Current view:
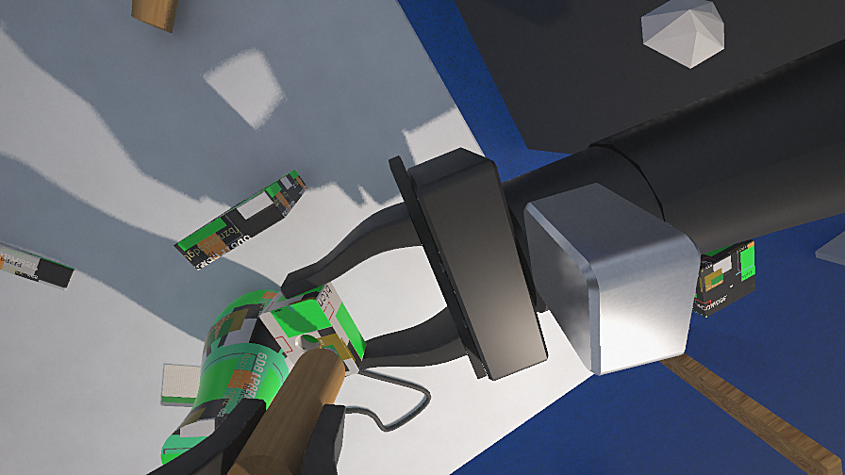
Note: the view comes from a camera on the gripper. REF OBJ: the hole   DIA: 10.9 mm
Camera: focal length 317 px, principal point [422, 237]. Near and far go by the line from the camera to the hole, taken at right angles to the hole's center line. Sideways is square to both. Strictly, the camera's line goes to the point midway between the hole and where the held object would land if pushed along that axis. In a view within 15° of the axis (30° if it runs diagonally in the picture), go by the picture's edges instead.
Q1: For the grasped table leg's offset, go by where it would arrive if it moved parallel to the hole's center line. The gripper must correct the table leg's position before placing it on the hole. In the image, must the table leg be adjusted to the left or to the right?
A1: To the left
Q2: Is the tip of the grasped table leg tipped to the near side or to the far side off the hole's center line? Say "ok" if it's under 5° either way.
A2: far side
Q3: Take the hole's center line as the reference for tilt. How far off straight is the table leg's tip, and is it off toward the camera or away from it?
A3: 20°, away from the camera
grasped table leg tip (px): [327, 357]
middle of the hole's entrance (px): [307, 344]
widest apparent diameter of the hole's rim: 22 px
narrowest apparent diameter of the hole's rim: 16 px
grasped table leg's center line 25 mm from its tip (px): [312, 387]
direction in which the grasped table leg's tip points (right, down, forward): [-0.05, -0.10, 0.99]
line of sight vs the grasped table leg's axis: 29°
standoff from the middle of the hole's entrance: 7.6 mm
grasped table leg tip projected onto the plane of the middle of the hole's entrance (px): [332, 345]
